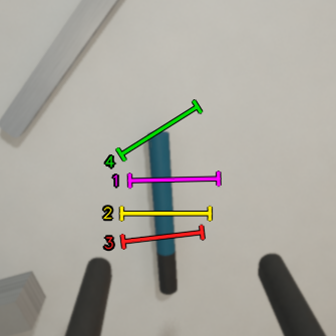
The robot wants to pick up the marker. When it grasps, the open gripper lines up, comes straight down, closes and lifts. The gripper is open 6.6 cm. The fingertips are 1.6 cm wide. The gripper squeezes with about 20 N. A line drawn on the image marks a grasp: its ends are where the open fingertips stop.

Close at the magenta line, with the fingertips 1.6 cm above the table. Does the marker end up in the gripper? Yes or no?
No
